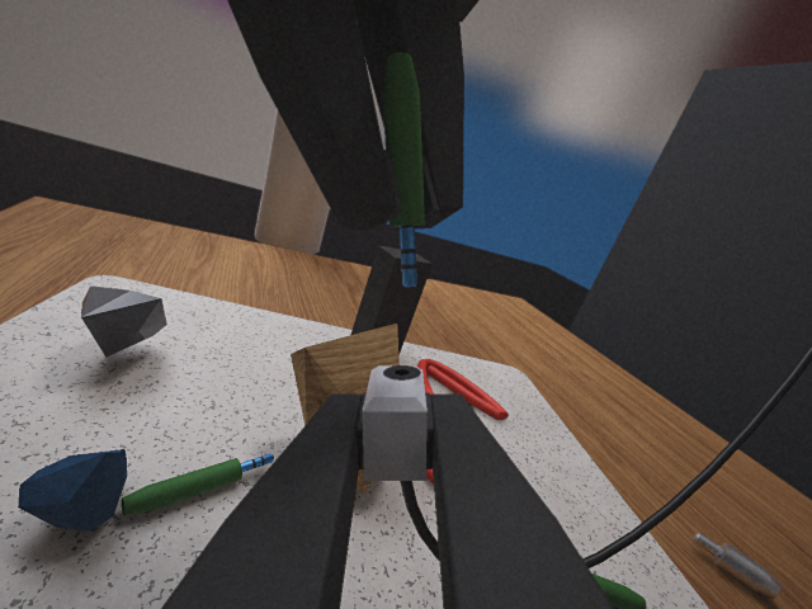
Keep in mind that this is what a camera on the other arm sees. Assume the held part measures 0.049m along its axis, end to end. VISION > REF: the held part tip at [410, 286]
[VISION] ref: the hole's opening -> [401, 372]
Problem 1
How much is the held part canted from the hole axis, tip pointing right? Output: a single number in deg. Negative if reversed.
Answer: 3

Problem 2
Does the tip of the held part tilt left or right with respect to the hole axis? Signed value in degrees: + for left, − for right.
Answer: -3

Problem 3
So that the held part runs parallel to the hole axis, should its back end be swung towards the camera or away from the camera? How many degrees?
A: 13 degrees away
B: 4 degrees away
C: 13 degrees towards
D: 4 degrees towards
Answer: D

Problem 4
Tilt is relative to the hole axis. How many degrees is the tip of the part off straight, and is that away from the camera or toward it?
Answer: 4°, toward the camera
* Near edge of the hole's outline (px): [401, 375]
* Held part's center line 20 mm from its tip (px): [405, 198]
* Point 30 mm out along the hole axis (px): [401, 250]
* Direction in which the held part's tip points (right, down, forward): [0.05, 0.99, 0.15]
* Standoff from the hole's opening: 21.8 mm
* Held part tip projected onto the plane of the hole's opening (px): [409, 373]
